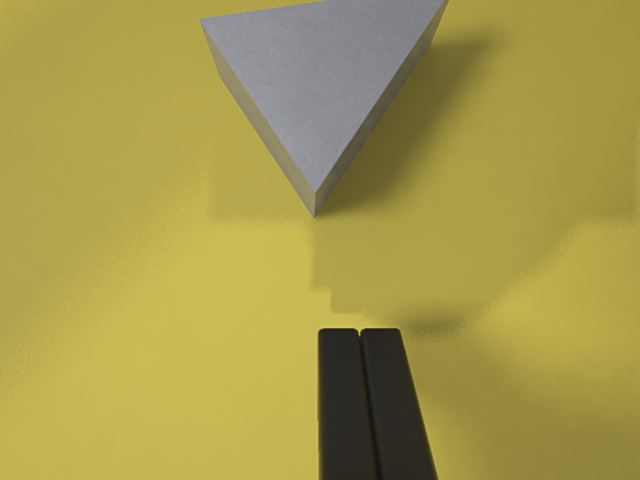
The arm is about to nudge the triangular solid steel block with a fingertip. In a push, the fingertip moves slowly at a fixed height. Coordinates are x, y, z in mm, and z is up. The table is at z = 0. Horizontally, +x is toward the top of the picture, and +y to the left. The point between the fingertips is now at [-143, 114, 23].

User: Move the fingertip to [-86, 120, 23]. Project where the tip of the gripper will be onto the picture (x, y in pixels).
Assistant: [325, 105]

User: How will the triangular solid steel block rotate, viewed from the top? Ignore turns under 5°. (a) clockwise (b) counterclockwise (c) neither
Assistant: a
